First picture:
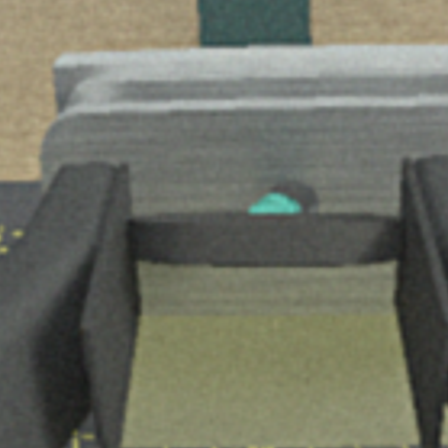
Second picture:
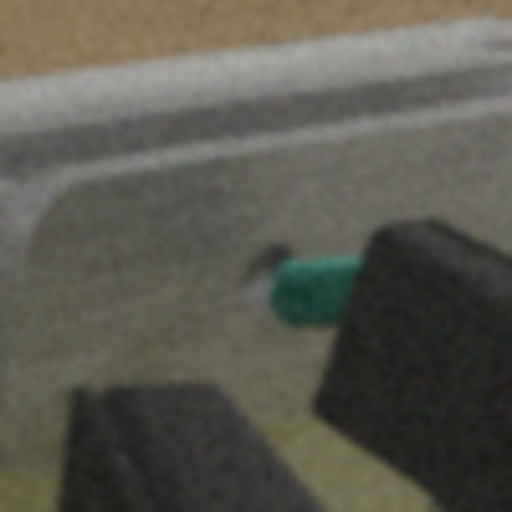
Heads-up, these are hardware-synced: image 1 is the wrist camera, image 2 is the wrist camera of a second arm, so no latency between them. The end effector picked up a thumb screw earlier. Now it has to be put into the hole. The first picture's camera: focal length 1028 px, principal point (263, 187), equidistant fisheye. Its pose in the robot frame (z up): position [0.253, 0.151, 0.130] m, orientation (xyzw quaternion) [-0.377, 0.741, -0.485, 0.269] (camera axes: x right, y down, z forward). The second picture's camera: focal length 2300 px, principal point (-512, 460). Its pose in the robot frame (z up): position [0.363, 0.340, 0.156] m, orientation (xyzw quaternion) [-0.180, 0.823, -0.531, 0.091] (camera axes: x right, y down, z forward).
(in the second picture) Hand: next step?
Swing the thumb screw's rear end 19 deg toward the bottom of the picture and 9 deg to the far side, pivoting on its tip. Shift the thumb screw 1 mm toward the top of the picture and 2 mm to the far side. Then slide it straight in.
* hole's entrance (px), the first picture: (292, 204)
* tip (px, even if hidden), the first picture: (277, 219)
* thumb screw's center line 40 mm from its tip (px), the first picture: (264, 240)
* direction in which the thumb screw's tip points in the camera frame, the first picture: [0.05, -0.03, 1.00]
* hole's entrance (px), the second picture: (268, 276)
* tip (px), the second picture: (291, 294)
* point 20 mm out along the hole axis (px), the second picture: (404, 333)
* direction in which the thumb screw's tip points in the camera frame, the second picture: [-0.48, -0.04, 0.88]
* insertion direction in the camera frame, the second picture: [-0.50, -0.38, 0.78]
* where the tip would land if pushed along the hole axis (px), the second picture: (255, 279)
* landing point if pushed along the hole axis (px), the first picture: (277, 204)

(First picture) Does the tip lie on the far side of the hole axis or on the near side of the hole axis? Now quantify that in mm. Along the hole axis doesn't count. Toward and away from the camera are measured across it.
0 mm
